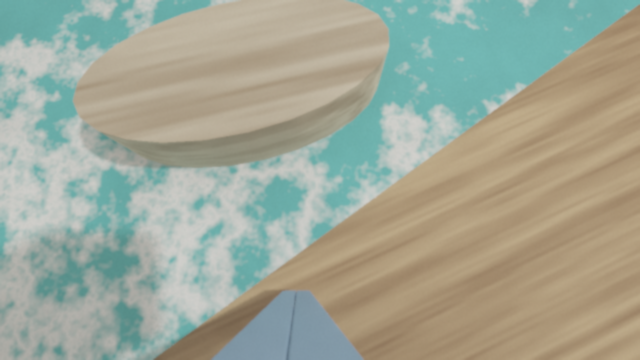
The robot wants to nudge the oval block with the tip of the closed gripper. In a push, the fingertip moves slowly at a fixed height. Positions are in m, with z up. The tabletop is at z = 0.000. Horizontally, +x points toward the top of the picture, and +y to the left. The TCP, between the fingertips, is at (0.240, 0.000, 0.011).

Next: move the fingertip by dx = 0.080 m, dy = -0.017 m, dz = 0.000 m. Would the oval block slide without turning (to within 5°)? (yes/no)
no
